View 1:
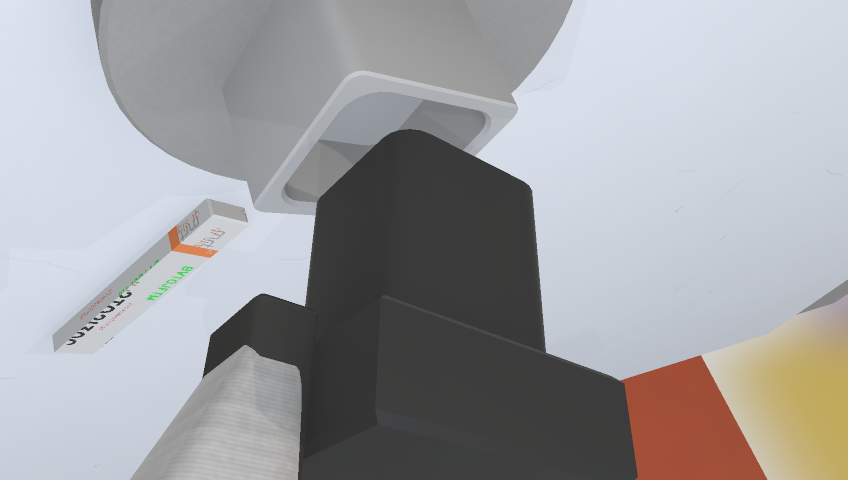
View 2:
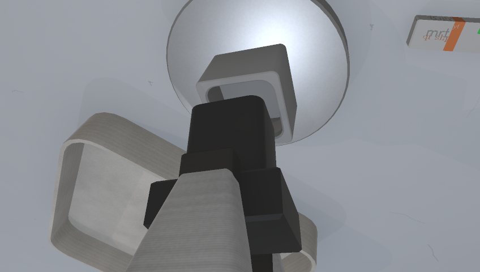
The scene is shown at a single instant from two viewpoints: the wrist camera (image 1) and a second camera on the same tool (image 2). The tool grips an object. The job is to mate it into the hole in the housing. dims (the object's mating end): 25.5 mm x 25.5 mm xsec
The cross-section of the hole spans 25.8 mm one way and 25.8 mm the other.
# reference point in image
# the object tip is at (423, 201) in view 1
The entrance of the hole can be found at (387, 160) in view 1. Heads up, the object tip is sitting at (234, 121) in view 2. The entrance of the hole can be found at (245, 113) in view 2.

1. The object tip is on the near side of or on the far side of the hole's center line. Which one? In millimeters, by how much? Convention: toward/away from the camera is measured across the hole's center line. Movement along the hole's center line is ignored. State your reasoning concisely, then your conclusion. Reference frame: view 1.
View 1: tip at (423, 201), hole at (387, 160)
View 2: tip at (234, 121), hole at (245, 113)
Let g be the gap along the axis, d the offset away from view 1's camera, and s the offset to the right in view 1
s ≈ 2.7 mm
In view 1 it looks 7.6 mm out along the axis: 0.85 g + 0.53 d - 0.01 s = 7.6
In view 2 it looks 3.9 mm out along the axis: 0.61 g - 0.78 d - 0.18 s = 3.9
Solving: g = 8.4 mm, d = 0.9 mm
Final answer: 0.9 mm to the far side
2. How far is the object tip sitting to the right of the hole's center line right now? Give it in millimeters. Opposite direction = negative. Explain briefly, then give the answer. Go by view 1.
Tip at (423, 201), hole at (387, 160)
Gap along the axis ≈ 8.4 mm
Pushed straight in, it lands at (405, 156)
Its miss has a component of 18.0 px right
Scale that way ≈ 6.53 px/mm
Offset = 18.0 / 6.53 = 2.8 mm
Final answer: 2.8
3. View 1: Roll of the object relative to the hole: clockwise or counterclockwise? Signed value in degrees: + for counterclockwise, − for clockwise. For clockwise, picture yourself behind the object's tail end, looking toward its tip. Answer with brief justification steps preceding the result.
Across its tip, its midline runs from (349, 169) to (488, 231)
Matched to the hole, that would run from (348, 170) to (489, 230)
So it's rolled about 1° clockwise
Final answer: -1
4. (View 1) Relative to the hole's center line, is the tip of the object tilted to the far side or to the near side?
Far side
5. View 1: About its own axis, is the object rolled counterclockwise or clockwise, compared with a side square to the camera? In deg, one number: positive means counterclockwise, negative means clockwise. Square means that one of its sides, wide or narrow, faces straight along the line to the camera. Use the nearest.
-36
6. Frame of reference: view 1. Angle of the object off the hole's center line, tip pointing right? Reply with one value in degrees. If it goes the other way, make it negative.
18
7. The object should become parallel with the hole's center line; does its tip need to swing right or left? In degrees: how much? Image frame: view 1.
18 deg left
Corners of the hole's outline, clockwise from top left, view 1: (360, 90), (499, 117), (407, 212), (275, 202)
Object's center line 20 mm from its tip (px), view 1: (421, 322)
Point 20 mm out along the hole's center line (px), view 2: (232, 148)
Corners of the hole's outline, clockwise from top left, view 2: (203, 89), (270, 79), (284, 137), (224, 141)
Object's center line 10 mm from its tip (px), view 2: (234, 145)
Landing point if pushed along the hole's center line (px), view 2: (239, 108)
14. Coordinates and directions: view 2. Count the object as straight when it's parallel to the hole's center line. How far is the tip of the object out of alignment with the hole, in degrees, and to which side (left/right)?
16 degrees, left
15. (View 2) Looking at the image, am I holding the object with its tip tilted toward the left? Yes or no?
Yes
